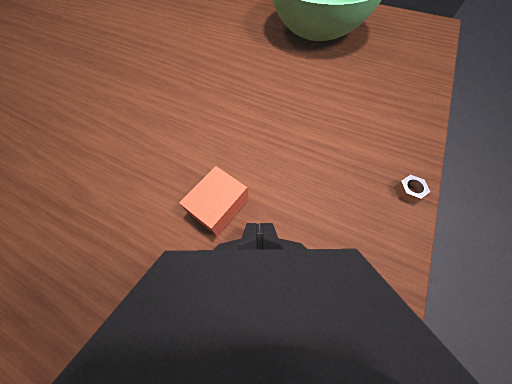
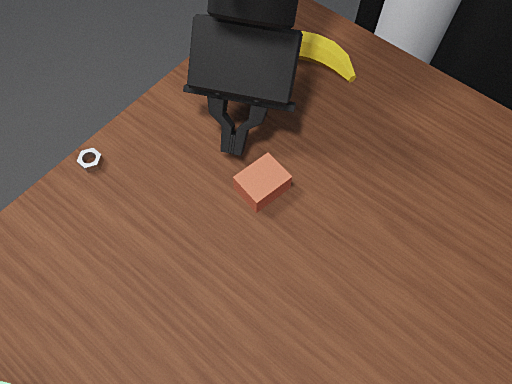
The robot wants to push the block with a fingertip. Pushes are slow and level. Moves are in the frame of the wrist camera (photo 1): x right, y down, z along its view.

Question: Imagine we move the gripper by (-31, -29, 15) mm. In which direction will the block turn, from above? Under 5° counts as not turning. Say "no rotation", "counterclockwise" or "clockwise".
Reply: counterclockwise

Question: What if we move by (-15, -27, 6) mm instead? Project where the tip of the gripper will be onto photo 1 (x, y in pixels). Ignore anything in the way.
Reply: (240, 196)
